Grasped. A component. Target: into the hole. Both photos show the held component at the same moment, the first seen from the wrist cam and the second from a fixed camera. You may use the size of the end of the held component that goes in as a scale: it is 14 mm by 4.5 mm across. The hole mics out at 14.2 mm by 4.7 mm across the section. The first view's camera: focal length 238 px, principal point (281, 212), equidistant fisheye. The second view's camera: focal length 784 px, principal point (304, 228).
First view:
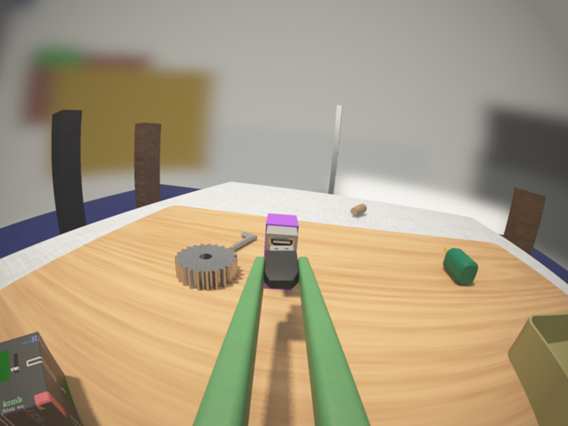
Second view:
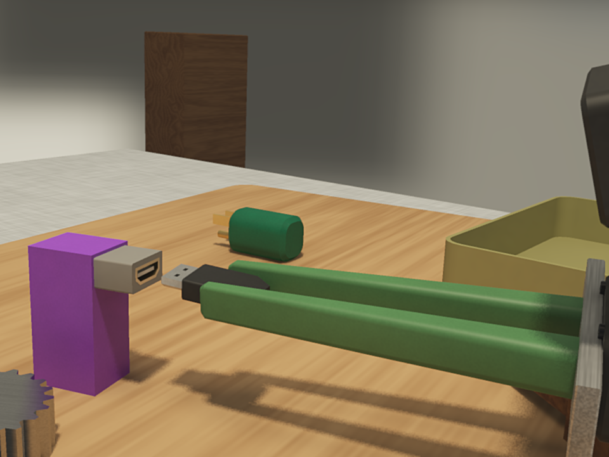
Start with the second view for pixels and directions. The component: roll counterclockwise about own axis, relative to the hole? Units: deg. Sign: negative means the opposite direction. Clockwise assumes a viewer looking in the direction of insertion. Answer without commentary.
5
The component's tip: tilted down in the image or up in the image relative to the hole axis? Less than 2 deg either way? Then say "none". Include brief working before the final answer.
Tip at (170, 275)
10 mm back along its center line: (195, 281)
If it were straight, that would be at (195, 279)
The difference has a component of 2.1 px down in the image
At about 2.81 px/mm, that's 2.1 / 2.81 = 0.7 mm
Its tail end leans asin(0.7 / 10) = 4° that way, so its tip points up in the image
Answer: Up
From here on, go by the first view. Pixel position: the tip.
(281, 248)
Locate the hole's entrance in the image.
(281, 242)
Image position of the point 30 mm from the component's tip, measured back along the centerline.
(281, 276)
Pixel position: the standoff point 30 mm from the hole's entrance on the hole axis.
(281, 264)
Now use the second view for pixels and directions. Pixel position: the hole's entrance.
(147, 271)
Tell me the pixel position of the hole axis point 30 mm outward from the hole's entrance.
(221, 283)
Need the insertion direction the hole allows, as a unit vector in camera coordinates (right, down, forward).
[-0.94, -0.12, 0.33]
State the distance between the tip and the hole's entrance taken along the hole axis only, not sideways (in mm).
9.6 mm
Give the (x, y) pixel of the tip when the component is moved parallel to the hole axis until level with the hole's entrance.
(147, 271)
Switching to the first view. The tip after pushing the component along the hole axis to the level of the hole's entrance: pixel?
(281, 242)
